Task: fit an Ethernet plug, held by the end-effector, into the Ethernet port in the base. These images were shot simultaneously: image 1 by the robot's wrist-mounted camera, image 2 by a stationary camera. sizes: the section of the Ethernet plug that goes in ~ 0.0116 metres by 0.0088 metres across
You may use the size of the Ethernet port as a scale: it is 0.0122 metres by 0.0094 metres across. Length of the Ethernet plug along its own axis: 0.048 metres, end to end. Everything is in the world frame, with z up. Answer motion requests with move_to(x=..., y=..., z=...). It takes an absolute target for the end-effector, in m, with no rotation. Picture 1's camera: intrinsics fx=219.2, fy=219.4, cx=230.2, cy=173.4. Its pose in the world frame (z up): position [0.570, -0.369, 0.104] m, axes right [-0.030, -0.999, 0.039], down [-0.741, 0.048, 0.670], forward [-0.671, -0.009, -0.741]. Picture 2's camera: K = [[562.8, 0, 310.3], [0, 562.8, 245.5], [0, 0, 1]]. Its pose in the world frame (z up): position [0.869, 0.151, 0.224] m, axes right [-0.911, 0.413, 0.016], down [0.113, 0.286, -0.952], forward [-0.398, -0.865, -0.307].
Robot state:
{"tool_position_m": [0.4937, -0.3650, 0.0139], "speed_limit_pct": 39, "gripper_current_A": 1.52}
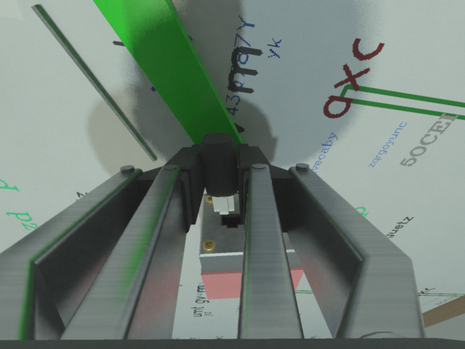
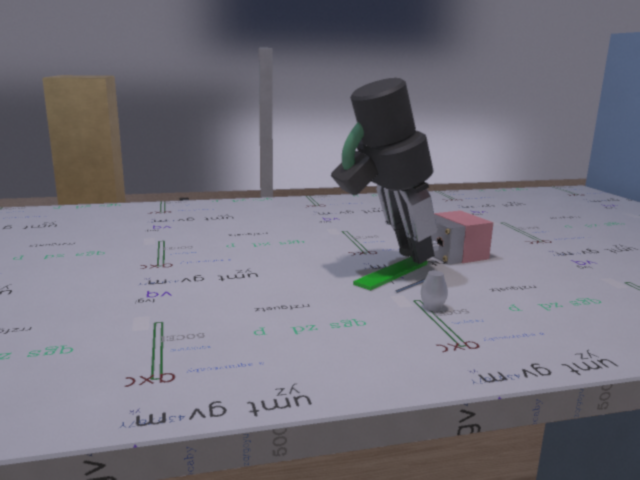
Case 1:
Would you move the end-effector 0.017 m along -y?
move_to(x=0.4937, y=-0.3820, z=0.0139)
